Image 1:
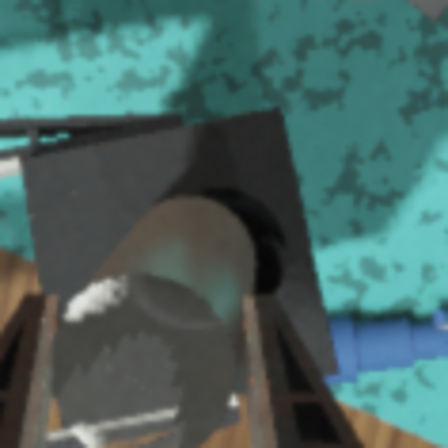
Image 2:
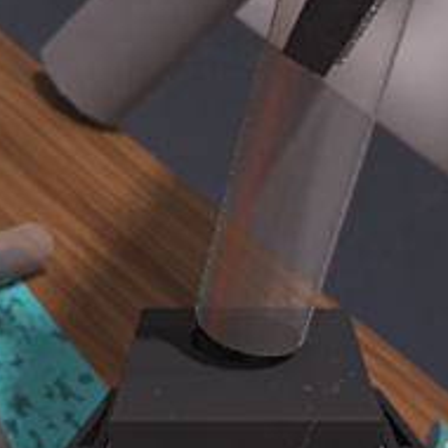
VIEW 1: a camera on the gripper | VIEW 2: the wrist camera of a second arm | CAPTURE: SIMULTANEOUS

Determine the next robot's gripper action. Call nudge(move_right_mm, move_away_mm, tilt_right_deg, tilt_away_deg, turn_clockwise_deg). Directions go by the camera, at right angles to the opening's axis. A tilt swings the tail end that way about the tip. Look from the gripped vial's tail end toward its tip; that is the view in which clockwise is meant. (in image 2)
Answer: nudge(-0.7, 5.2, -14, 6, 0)

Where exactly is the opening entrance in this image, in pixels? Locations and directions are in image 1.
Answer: (221, 254)

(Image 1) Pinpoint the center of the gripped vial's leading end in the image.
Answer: (190, 262)

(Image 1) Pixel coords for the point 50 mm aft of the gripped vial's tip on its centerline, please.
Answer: (156, 335)

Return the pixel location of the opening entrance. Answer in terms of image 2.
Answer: (245, 337)

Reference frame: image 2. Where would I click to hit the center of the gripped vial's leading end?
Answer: (248, 327)

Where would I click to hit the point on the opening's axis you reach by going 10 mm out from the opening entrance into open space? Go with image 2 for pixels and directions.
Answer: (245, 289)

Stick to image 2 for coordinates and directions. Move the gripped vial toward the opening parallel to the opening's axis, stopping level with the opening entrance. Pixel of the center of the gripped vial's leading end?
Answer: (248, 349)

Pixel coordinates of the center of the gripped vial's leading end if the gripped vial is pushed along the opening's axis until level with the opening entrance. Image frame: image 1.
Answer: (190, 264)

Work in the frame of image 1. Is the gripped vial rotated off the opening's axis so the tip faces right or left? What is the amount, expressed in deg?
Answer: Right, 3.4°

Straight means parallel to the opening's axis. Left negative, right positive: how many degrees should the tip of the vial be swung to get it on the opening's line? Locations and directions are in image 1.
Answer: -3.4°

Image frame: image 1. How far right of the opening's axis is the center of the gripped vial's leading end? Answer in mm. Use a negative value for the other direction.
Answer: -5.0

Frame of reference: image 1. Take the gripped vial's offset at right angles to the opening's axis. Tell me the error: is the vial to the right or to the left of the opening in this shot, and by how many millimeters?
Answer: To the left, 5.0 millimeters
